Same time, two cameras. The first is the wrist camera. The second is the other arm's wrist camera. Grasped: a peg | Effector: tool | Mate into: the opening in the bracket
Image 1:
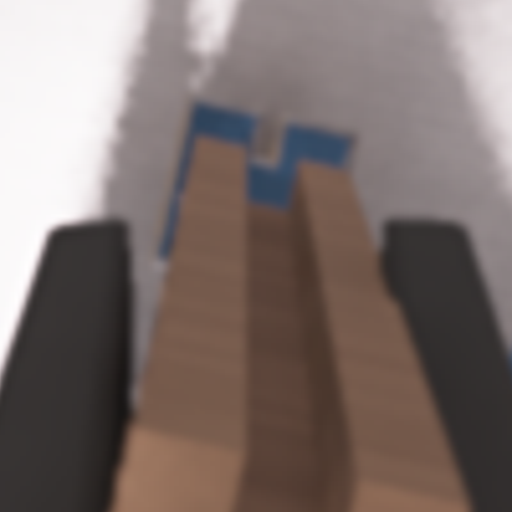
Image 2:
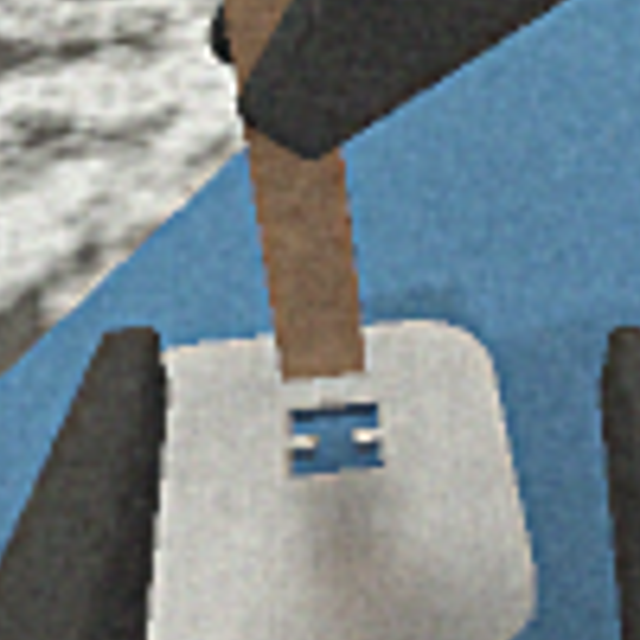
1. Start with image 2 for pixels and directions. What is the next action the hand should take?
It's lined up and straight, so push it straight in.

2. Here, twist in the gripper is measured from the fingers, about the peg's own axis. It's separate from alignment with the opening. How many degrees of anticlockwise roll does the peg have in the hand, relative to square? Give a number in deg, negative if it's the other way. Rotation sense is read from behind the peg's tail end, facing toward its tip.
-13
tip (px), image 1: (255, 230)
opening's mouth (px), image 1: (254, 199)
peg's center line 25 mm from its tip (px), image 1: (256, 297)
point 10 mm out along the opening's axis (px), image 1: (254, 218)
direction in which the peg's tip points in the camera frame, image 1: [0.00, 0.04, 1.00]
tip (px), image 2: (322, 349)
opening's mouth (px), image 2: (334, 435)
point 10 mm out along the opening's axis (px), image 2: (327, 381)
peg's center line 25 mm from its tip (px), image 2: (302, 195)
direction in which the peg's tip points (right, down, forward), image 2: [0.08, 0.86, 0.50]
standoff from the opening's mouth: 15.6 mm
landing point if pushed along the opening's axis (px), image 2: (334, 435)
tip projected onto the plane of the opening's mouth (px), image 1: (254, 199)
